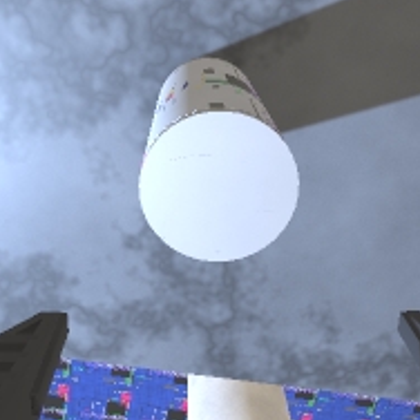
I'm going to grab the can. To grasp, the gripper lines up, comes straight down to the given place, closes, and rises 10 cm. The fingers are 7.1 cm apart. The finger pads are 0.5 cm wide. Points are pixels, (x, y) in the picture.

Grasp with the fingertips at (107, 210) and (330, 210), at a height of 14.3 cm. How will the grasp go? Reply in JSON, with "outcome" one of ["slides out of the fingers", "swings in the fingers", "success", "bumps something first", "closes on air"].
{"outcome": "closes on air"}
